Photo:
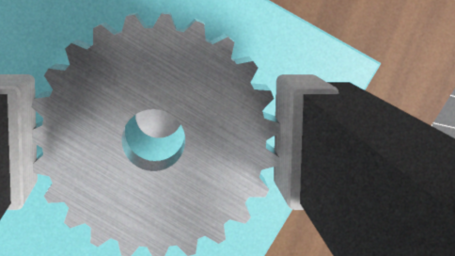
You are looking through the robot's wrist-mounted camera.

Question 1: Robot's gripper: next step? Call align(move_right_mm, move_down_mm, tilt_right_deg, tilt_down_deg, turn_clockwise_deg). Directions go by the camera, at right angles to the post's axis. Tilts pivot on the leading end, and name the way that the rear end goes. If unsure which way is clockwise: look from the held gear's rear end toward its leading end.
align(1.0, -3.7, 2, 0, 0)
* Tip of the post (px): x=159, y=114
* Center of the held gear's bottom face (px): x=154, y=131
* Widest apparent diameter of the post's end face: 47 px
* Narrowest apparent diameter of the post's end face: 46 px
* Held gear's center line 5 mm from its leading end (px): x=153, y=136
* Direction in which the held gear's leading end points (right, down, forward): [0.04, -0.14, 0.99]
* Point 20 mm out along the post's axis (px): x=159, y=135
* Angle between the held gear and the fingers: 2°
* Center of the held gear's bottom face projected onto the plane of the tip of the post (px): x=154, y=130
